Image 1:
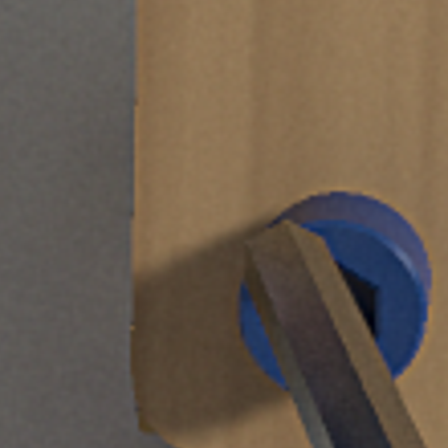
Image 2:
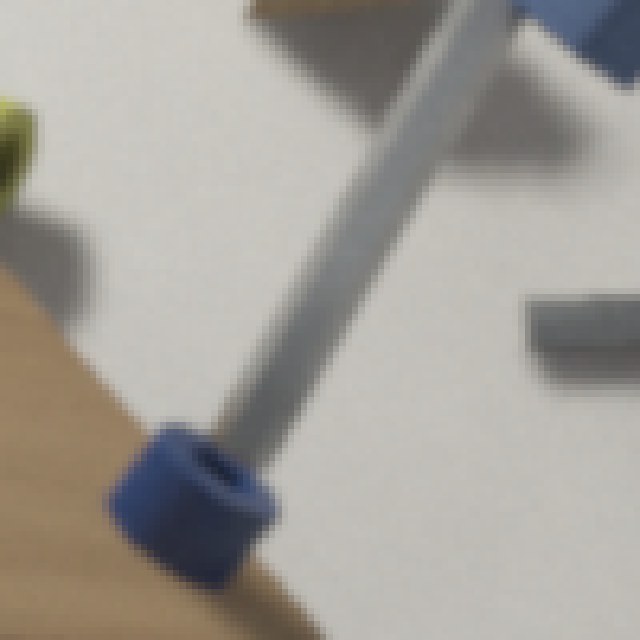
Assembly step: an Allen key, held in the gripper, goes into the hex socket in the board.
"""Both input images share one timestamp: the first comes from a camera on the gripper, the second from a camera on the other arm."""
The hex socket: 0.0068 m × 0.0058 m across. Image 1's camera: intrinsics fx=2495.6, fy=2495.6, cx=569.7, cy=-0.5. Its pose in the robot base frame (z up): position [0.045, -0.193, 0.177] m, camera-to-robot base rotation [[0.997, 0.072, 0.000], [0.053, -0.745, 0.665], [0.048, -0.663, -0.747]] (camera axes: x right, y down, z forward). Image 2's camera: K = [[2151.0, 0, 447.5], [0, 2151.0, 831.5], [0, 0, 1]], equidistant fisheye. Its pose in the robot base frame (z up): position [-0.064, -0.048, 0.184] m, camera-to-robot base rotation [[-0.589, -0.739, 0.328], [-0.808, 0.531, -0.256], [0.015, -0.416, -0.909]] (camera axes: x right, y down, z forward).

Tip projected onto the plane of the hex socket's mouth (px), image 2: [212, 487]
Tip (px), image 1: [283, 257]
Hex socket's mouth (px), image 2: [222, 469]
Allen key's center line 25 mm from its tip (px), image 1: [360, 430]
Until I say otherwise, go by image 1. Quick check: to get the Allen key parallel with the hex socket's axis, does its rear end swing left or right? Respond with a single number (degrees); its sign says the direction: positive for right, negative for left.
-17.6
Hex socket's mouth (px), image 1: [332, 313]
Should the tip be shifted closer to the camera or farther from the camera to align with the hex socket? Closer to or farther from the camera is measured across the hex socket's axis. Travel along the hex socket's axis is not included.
Farther
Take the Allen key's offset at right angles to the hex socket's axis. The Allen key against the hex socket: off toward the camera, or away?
toward the camera
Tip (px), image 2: [235, 457]
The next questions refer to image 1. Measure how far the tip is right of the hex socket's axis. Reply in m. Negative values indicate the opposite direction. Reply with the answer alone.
-0.0043
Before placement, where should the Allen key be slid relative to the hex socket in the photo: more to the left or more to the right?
It should be slid more to the right.
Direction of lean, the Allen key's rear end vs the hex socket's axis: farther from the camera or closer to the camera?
Farther
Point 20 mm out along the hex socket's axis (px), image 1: [307, 407]
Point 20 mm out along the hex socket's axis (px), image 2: [365, 289]
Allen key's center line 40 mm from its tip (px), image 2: [472, 41]
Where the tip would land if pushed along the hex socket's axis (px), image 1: [287, 244]
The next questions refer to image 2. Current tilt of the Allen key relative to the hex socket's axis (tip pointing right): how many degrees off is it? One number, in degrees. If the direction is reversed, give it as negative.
9.3
